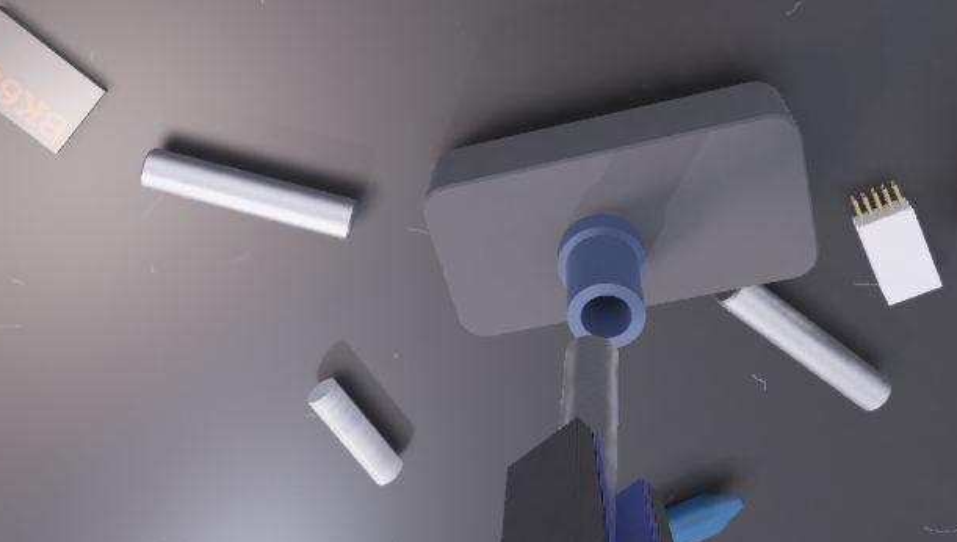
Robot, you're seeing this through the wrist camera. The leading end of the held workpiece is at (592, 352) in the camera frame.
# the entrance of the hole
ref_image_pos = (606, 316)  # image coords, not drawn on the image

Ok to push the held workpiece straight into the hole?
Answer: No. Swing the held workpiece's rear end 4° right and 8° to the near side, pivoting on its tip. Move the held workpiece 3.4 mm right and 1.0 mm to the near side. Then slide it straight in.
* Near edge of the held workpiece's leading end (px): (590, 335)
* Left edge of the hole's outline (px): (580, 318)
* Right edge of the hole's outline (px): (632, 315)
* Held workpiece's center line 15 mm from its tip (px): (589, 407)
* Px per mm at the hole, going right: 4.7
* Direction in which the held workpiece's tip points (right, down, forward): [0.12, -0.56, 0.82]
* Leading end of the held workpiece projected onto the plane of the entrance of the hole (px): (590, 321)
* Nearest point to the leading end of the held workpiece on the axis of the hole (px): (608, 347)
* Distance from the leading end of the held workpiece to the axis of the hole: 3.5 mm
